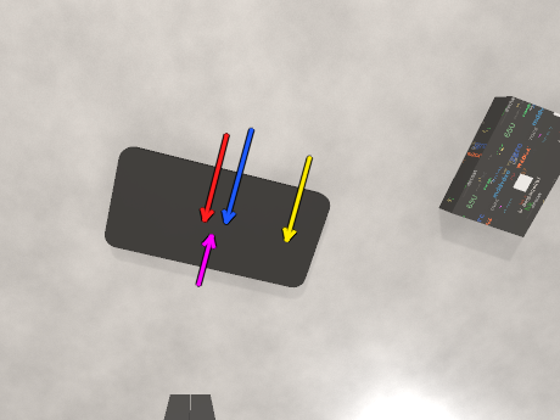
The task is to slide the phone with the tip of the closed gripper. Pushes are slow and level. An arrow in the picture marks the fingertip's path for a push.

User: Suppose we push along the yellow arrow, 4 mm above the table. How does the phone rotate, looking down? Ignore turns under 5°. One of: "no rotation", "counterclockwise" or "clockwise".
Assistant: clockwise

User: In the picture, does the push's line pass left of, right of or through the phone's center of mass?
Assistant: Right of it

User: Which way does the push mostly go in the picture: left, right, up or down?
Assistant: down

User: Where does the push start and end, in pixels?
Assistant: From (309, 157) to (286, 239)
